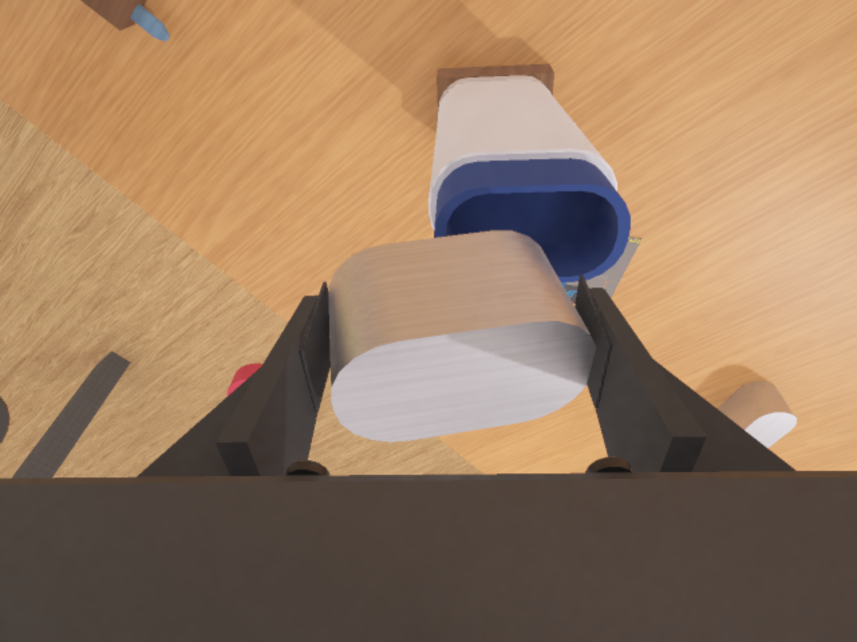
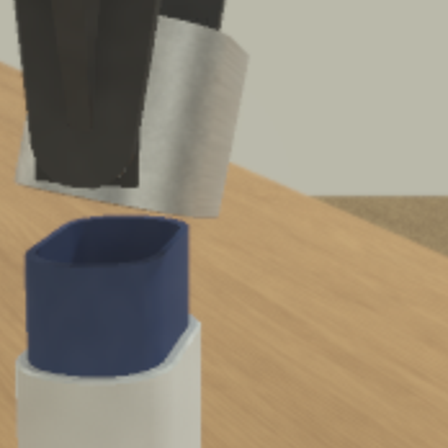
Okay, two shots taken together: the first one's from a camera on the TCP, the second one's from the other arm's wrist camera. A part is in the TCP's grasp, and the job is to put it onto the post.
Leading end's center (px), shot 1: (439, 290)
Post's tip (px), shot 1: (530, 237)
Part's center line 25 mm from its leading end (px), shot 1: (464, 377)
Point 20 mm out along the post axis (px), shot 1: (543, 281)
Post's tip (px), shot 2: (110, 238)
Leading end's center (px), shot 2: (121, 201)
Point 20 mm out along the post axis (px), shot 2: (108, 126)
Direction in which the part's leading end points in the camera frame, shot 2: [-0.19, 0.98, 0.03]
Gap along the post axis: 1.07 cm
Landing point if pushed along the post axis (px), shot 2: (122, 267)
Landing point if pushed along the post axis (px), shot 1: (441, 267)
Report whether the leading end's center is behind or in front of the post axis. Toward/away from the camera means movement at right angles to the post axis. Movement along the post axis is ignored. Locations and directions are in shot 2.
In front
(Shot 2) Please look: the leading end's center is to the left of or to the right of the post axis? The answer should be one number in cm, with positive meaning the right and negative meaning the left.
0.19
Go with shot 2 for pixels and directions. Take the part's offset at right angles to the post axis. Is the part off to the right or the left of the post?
It's off to the right.
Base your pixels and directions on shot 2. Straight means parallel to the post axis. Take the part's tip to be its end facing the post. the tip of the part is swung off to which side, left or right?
left
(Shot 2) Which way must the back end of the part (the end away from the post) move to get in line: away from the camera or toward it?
Toward it
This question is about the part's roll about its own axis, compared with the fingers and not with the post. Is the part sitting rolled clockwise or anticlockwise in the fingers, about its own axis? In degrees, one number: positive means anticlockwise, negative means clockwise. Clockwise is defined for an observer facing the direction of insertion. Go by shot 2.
-1
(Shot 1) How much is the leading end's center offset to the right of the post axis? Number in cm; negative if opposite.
-2.11
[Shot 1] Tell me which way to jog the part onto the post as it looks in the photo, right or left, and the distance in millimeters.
Right, 21.1 millimeters
